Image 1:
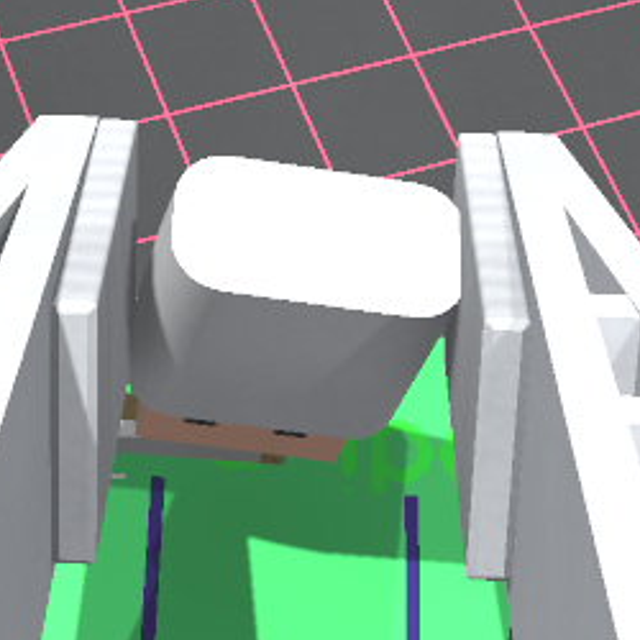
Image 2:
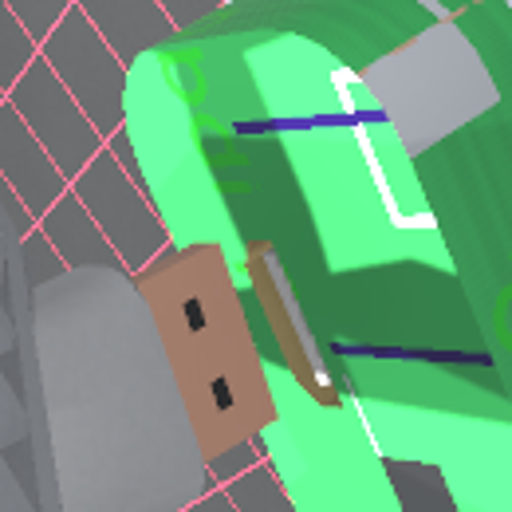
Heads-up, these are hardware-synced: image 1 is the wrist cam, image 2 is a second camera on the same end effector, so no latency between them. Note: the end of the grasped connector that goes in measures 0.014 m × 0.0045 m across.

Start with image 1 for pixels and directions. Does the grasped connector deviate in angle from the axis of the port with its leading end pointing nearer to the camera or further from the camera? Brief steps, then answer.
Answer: If it were straight, the grasped connector would be seen about 29° from end-on
It's seen about 26° from end-on
Its tail end leans 29 - 26 = 3° nearer to the camera, so its leading end points further from the camera
So: Further
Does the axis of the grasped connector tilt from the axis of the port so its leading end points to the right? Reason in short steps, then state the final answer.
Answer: Leading end at [236, 421]
20 mm back along its center line: [295, 291]
If it were straight, that would be at [265, 268]
The difference has a component of 33.5 px to the right
At about 16.08 px/mm, that's 33.5 / 16.08 = 2.1 mm
Its tail end leans asin(2.1 / 20) = 6° that way, so its leading end points to the left
So: No
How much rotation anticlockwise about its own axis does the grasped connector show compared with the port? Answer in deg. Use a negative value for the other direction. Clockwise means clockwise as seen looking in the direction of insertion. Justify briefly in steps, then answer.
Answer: Across its leading end, its midline runs from [136, 408] to [335, 433]
Matched to the port, that would run from [136, 409] to [335, 432]
So it's rolled about 1° clockwise
So: -1
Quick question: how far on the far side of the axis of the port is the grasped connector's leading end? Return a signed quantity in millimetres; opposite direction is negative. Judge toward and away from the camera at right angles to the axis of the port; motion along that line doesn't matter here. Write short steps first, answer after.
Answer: Image 1: leading end at [236, 421], port at [187, 427]
Image 2: leading end at [232, 329], port at [288, 325]
Let g be the gap along the axis, d the offset away from image 1's camera, and s the offset to the right in image 1
s ≈ 3.3 mm
In image 1 it looks 1.0 mm out along the axis: 0.48 g + 0.88 d - 0.02 s = 1.0
In image 2 it looks 3.5 mm out along the axis: 0.87 g + 0.44 d - 0.22 s = 3.5
Solving: g = 5.9 mm, d = -2.0 mm
So: -2.0
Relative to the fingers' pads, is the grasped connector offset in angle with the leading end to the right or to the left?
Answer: Left
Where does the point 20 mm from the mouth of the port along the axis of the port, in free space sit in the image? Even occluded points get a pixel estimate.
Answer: [209, 281]
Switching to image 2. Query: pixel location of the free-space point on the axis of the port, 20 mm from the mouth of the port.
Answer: [86, 462]
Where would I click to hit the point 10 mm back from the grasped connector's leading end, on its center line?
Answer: [129, 387]
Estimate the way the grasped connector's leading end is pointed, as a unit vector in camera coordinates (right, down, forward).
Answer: [0.78, -0.41, 0.46]
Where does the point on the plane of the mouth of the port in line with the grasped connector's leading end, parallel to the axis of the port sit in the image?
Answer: [291, 289]
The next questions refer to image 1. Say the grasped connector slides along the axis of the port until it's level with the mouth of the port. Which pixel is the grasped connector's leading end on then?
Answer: [228, 461]
